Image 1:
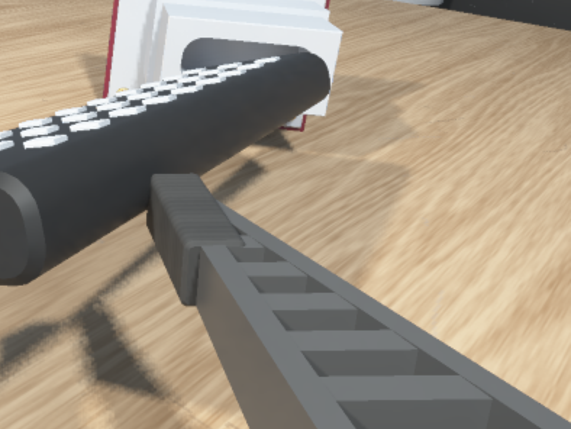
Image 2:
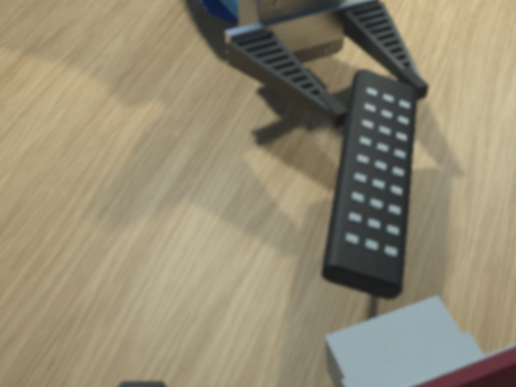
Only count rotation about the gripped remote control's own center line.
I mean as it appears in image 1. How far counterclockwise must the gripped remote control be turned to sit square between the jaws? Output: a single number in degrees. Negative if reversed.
-13.3
